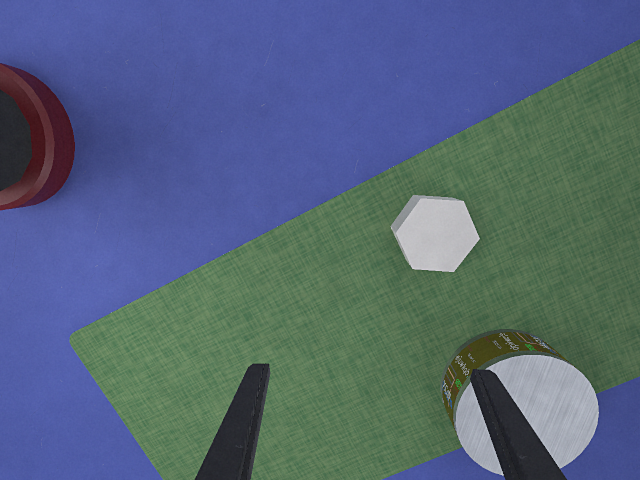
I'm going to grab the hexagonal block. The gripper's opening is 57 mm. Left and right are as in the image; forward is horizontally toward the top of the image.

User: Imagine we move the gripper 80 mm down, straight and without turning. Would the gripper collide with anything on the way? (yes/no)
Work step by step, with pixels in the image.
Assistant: Path of the gripper's tip: (369, 370) to (355, 282)
Height above the table: 146 mm to 66 mm
Nothing is in the way.
Answer: no

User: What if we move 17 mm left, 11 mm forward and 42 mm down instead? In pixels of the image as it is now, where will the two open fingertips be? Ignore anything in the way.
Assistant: (243, 285) and (390, 287)

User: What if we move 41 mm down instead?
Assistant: (287, 312) and (434, 315)

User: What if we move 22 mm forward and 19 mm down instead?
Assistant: (278, 275) and (455, 278)
